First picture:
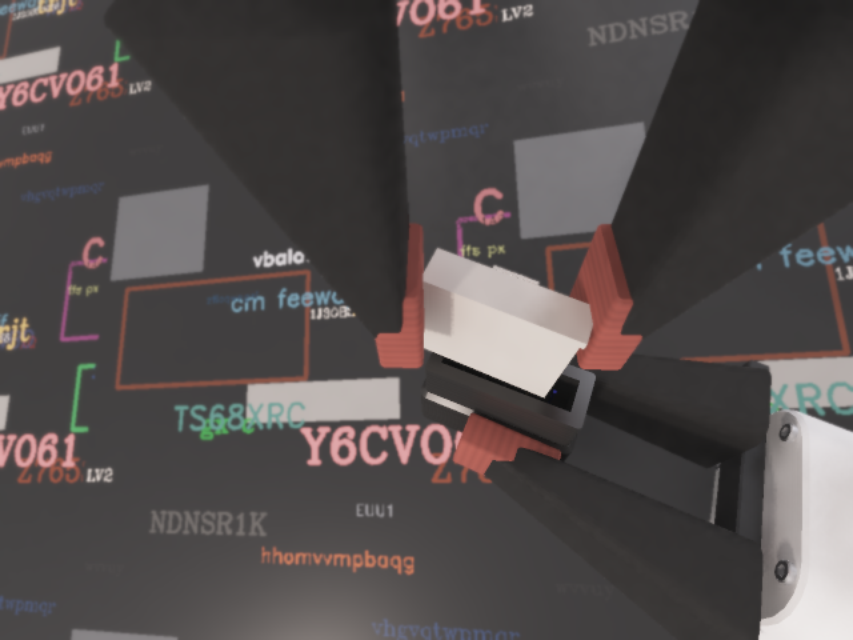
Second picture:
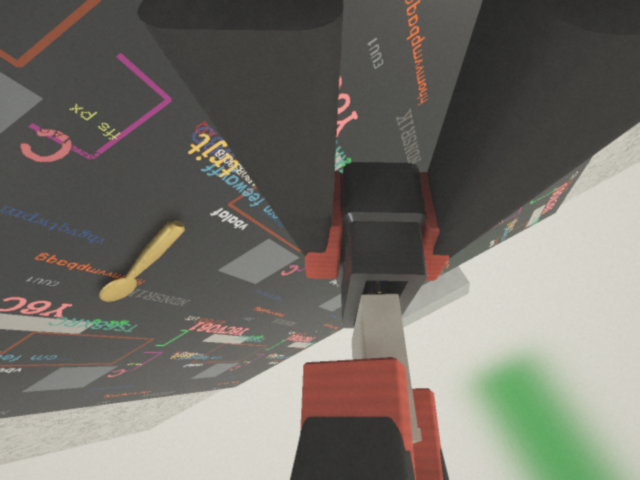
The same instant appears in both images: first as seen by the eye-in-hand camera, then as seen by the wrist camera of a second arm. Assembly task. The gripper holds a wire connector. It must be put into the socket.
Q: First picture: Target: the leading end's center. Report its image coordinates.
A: [486, 357]
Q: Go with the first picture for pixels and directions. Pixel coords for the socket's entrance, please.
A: [509, 371]
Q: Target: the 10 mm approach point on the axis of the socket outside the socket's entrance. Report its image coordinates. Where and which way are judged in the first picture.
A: [515, 351]
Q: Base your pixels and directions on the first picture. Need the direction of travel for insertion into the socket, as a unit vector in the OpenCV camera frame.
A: [0.01, 0.55, 0.83]
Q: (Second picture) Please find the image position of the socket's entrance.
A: [376, 306]
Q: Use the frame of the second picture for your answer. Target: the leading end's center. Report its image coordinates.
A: [371, 319]
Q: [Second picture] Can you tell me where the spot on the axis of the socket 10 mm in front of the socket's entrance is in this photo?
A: [378, 346]
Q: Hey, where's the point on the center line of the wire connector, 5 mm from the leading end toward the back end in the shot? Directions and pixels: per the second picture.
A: [373, 338]
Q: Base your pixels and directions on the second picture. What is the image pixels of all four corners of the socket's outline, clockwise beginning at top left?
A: [366, 280], [408, 281], [383, 325], [353, 325]
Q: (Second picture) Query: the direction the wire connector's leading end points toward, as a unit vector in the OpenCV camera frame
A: [-0.01, -0.83, 0.56]
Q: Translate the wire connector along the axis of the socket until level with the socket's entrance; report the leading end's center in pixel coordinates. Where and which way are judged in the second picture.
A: [371, 314]
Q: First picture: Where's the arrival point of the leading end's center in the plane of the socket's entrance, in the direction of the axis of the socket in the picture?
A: [485, 360]
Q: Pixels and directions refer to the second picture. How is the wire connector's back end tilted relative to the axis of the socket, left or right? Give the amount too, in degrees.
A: 2° right
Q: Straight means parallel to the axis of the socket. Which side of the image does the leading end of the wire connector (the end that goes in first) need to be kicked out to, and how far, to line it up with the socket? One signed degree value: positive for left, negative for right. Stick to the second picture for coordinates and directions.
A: -2°
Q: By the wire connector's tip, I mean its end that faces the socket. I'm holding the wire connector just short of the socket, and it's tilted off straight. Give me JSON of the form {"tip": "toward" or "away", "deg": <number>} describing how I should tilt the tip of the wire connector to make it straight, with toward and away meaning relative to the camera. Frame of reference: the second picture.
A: {"tip": "toward", "deg": 4}
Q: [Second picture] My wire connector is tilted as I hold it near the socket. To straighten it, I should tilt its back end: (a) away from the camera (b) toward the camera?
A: a
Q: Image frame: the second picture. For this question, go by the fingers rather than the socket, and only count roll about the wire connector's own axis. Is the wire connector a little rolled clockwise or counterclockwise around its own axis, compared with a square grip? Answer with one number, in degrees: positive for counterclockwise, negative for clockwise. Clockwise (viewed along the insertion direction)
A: -23
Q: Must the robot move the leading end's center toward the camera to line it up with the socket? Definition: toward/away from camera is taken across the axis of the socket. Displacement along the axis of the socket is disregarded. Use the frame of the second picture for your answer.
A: yes
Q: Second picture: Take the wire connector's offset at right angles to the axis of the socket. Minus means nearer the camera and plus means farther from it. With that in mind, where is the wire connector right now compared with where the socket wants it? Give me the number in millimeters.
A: +6.4 mm
